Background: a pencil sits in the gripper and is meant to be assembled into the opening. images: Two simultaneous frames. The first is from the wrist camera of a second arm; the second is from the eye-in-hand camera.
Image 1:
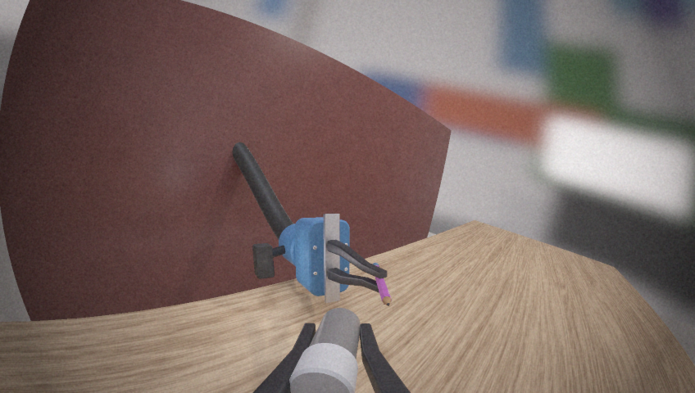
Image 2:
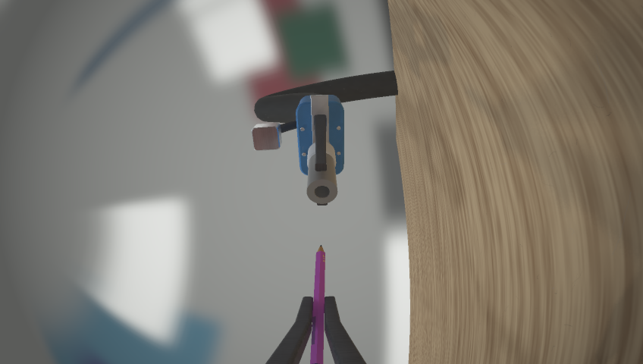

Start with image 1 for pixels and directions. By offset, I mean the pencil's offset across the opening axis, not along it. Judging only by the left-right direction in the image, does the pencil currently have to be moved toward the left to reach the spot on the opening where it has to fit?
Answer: Yes
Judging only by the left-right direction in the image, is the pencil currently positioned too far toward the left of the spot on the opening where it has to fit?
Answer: No
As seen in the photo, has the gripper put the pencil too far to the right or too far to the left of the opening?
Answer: It has put it too far to the right.
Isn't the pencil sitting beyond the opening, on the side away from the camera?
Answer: No
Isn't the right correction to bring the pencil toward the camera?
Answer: No
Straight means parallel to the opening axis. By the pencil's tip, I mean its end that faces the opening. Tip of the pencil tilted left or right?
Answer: Right
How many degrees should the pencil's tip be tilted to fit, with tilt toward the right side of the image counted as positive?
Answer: -5°
